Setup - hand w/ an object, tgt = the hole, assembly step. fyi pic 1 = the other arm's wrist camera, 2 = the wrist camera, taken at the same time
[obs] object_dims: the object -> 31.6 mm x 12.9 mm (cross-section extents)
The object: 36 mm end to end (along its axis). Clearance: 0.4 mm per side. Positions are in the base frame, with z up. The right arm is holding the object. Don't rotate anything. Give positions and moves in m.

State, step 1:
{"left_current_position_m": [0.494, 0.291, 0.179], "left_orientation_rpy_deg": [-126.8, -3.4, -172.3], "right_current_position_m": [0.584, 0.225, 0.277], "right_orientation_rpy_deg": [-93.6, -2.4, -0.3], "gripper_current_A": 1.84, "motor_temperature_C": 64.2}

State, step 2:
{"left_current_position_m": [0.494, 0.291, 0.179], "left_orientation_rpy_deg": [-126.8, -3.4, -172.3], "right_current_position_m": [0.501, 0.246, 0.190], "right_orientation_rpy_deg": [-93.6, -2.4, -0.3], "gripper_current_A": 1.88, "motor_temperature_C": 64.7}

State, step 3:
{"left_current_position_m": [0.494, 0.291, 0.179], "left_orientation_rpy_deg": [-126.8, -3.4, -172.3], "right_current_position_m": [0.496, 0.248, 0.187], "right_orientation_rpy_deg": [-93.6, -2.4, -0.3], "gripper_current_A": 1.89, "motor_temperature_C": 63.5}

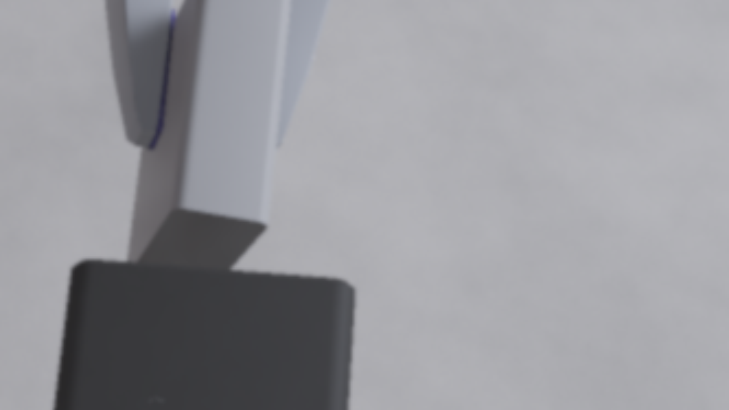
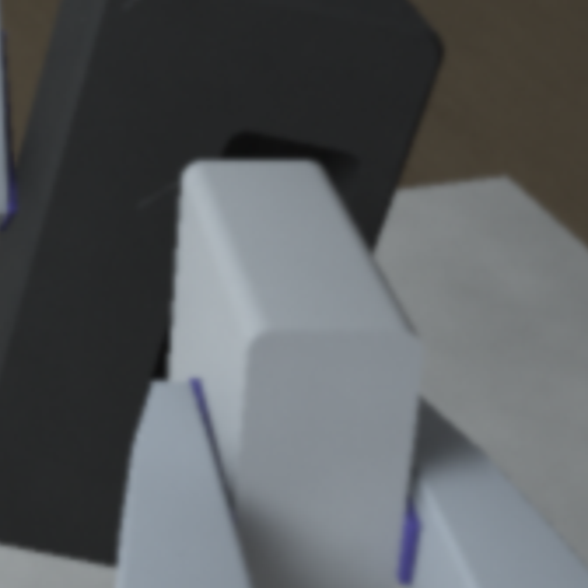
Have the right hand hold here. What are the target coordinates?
[0.496, 0.248, 0.187]
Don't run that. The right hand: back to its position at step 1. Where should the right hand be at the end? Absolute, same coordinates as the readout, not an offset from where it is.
[0.584, 0.225, 0.277]
